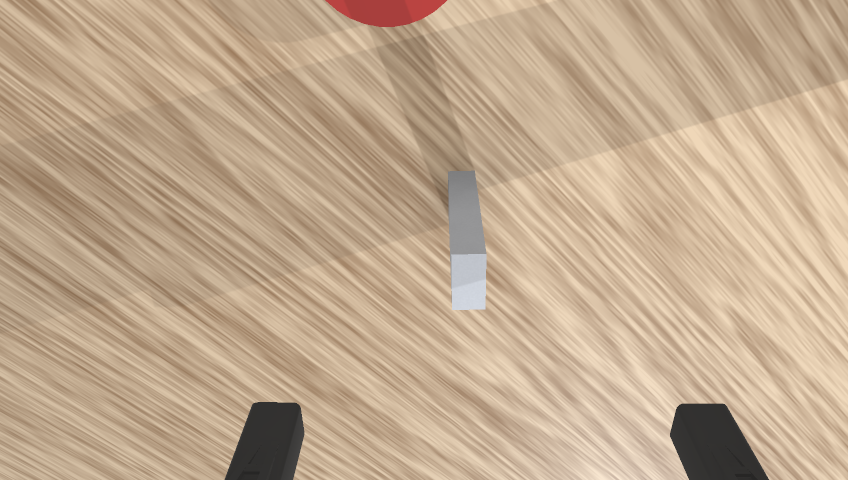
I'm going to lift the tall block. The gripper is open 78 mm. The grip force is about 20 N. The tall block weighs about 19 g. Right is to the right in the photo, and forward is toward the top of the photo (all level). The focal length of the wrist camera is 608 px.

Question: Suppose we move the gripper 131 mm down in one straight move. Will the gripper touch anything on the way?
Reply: No

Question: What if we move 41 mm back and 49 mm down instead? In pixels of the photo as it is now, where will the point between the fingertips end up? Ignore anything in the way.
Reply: (468, 398)

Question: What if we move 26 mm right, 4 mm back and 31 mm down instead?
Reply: (577, 343)

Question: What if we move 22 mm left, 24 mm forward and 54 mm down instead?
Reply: (395, 205)

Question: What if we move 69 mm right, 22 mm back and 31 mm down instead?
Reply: (727, 398)
